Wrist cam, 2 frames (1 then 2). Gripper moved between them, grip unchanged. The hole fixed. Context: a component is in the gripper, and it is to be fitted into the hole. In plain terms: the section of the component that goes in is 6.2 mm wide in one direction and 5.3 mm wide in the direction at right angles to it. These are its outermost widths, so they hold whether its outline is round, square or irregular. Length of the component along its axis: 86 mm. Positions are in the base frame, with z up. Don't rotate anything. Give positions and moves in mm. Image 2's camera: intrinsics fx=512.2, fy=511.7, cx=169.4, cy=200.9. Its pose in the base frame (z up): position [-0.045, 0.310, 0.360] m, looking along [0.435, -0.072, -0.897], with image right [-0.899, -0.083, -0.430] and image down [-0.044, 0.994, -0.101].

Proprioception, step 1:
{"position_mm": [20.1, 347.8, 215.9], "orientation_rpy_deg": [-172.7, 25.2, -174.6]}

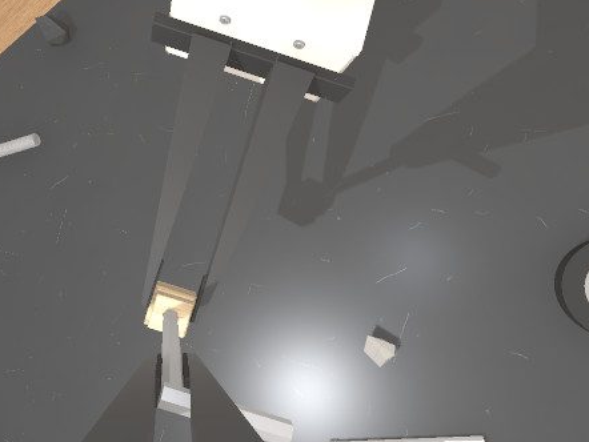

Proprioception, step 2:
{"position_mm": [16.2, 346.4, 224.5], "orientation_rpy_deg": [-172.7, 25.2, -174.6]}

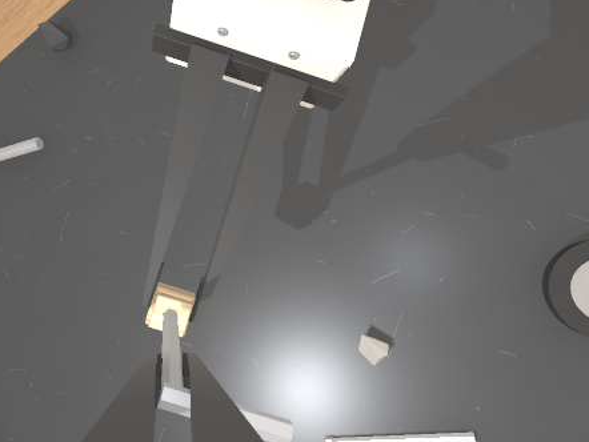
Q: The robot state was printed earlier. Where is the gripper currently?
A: [16.2, 346.4, 224.5]
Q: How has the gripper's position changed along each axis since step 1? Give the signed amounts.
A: [-3.9, -1.4, 8.6]
